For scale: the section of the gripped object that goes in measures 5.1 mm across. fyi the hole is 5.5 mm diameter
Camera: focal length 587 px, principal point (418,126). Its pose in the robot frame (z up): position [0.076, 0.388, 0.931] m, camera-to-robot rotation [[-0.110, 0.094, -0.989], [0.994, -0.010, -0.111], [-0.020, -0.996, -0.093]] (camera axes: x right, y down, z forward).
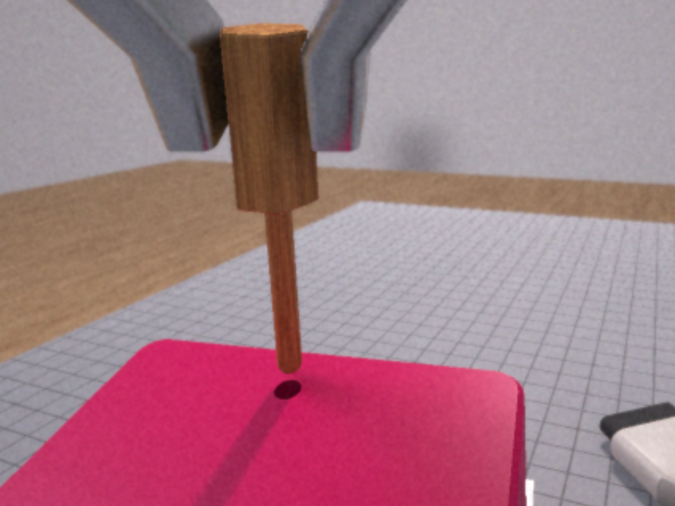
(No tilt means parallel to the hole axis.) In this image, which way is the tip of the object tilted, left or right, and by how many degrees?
Left, 4 degrees

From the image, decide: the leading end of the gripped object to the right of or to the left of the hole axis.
right

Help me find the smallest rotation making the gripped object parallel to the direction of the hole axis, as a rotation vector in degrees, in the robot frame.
[4, 0, -1]

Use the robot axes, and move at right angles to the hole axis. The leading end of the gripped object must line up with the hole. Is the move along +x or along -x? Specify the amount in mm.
+x, 3 mm

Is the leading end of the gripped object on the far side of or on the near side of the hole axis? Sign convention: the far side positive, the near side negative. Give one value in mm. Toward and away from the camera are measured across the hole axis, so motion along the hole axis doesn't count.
3

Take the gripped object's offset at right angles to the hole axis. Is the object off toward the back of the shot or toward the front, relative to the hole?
Toward the back
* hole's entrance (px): (287,389)
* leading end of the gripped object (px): (290,370)
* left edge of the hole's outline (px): (274,393)
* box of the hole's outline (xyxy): [274, 379, 301, 399]
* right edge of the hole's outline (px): (301,385)
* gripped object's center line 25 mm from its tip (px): (282,262)
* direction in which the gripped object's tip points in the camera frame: [0.00, 0.96, 0.29]
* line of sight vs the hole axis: 51°
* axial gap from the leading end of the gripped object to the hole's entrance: 2 mm
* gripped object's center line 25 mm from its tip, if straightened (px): (273,262)
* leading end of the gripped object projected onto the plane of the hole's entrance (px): (291,377)
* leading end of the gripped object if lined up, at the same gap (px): (286,382)
